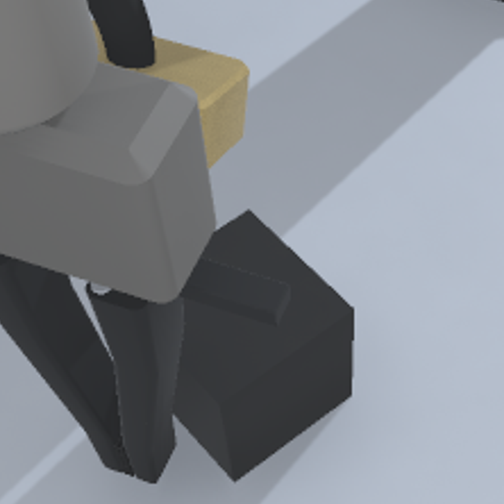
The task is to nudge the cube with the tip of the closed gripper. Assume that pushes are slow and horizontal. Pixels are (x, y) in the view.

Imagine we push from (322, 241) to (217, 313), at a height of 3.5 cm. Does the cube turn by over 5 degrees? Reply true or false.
true

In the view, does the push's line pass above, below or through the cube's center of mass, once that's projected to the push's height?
Above it

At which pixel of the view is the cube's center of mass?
(241, 348)

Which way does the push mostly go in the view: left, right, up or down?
left
